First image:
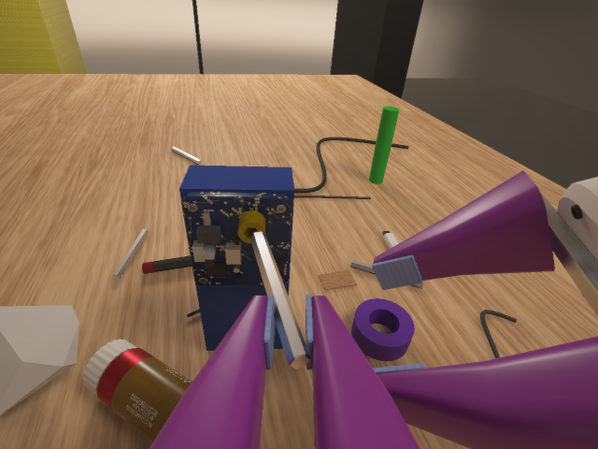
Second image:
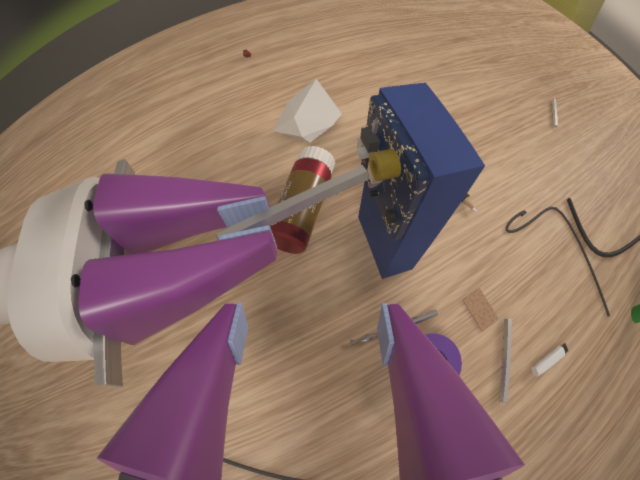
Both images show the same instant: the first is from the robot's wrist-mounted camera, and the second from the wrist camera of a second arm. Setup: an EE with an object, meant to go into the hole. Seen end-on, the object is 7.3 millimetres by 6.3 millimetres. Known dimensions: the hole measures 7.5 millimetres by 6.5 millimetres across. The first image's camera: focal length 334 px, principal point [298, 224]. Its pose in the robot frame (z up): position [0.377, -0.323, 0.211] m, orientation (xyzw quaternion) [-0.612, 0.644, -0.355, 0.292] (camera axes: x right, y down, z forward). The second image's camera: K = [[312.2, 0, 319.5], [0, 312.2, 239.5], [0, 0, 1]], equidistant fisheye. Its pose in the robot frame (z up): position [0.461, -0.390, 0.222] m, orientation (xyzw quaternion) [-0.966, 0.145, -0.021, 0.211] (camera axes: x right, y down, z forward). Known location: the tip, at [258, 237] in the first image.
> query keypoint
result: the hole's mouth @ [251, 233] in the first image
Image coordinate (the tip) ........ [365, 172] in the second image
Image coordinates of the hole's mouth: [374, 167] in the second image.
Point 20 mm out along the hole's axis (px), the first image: [249, 261]
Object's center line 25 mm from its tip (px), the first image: [270, 273]
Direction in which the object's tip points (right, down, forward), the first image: [-0.29, -0.55, 0.78]
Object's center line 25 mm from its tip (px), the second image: [312, 196]
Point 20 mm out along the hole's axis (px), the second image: [330, 177]
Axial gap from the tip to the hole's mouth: 6 mm
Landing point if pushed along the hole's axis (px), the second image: [377, 169]
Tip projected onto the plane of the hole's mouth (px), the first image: [258, 229]
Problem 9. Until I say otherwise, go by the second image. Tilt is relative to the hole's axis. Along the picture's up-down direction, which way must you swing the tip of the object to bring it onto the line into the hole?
Downward
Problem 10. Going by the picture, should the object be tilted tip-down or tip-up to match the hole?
tip-down
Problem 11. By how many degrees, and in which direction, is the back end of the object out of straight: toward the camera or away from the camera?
8°, toward the camera
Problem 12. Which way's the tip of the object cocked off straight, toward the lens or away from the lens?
Away
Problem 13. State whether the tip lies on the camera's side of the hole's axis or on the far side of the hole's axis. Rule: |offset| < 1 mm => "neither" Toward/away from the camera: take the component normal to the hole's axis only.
Camera's side
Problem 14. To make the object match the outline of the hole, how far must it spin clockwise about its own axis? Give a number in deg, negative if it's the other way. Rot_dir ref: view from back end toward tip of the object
+3
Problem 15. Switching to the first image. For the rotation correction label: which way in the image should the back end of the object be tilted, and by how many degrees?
Left, 13°
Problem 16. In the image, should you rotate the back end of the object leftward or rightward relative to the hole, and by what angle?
Leftward, 13°
